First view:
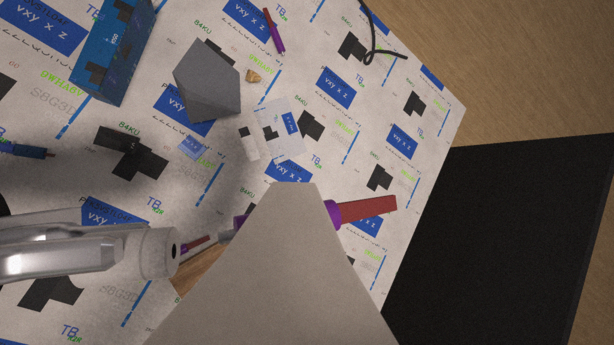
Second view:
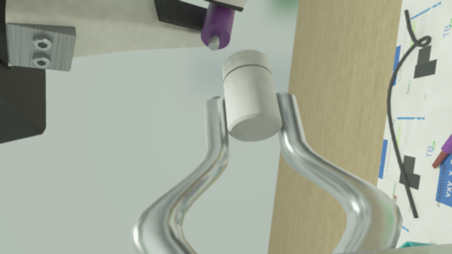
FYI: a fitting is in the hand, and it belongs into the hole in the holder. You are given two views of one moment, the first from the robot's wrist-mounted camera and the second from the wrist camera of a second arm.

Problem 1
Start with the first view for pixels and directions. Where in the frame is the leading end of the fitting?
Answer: [218, 238]
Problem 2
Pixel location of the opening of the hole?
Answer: [174, 251]
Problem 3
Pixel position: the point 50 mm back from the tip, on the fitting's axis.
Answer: [360, 209]
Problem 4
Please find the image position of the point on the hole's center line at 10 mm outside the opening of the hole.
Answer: [207, 247]
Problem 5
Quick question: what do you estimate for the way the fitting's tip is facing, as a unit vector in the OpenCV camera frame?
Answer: [-0.91, 0.11, -0.40]
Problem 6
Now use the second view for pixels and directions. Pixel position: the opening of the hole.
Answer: [245, 66]
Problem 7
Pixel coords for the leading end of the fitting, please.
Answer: [213, 46]
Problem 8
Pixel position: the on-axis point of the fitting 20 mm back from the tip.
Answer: [220, 14]
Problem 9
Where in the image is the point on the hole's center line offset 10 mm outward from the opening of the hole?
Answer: [242, 44]
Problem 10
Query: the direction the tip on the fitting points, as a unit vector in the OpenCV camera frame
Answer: [-0.12, 0.81, -0.57]
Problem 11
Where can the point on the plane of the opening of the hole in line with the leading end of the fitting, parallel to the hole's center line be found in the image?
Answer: [215, 77]
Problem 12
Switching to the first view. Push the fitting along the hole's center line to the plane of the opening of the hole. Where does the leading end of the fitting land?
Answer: [162, 243]
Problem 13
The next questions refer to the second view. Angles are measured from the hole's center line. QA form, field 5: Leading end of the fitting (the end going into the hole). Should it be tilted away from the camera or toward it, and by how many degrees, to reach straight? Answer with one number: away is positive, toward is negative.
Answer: 6°
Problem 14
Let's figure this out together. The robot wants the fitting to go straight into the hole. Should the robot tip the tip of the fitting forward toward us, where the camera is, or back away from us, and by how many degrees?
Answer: Back away from us, 6 degrees.
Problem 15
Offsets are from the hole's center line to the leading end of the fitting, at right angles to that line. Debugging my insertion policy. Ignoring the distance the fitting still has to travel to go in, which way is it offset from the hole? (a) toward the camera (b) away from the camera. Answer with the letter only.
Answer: b
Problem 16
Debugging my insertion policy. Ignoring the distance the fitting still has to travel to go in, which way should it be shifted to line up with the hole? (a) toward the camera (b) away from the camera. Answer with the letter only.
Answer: a
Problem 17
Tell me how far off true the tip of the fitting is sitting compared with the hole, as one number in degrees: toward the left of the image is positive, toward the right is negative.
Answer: 11°
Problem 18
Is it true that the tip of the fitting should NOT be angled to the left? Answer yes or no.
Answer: yes
